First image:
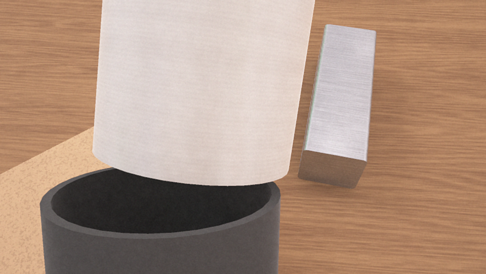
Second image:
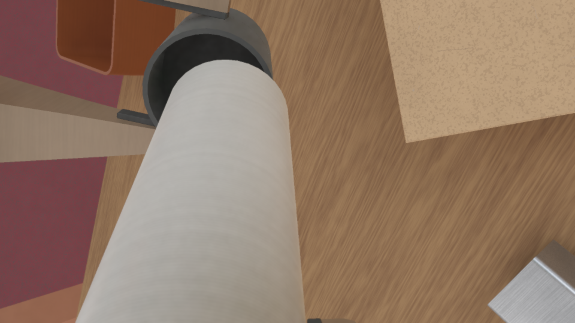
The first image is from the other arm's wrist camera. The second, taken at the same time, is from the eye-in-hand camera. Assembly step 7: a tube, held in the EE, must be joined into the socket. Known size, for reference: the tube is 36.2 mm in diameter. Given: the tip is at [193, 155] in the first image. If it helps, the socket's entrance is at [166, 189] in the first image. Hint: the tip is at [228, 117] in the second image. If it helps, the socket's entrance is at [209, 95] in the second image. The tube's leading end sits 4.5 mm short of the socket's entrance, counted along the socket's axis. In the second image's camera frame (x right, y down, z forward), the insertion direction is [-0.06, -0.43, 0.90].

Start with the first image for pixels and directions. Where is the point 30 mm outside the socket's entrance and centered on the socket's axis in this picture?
[162, 10]

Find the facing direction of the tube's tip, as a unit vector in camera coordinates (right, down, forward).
[-0.13, 0.98, 0.17]

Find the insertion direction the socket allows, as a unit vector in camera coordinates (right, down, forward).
[-0.02, 0.98, 0.19]

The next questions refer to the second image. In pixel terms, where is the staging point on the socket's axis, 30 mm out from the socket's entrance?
[198, 131]

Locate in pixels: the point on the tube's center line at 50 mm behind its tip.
[212, 223]

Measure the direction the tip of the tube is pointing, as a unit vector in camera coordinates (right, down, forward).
[-0.04, -0.53, 0.85]

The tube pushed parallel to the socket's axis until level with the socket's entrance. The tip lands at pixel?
[229, 112]

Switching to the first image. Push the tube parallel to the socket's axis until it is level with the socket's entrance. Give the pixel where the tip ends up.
[193, 178]

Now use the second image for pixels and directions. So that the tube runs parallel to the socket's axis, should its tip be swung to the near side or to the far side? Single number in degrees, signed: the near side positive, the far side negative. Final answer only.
-7

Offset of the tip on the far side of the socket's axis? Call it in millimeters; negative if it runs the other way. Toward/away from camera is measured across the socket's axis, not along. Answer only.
4

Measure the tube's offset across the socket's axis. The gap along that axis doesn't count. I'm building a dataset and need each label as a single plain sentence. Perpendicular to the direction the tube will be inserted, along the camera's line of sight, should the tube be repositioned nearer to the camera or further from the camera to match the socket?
It should be repositioned nearer to the camera.

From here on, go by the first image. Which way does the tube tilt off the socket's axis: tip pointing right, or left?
left

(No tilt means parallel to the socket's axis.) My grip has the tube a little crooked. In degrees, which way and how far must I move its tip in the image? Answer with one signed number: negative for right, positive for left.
-7°
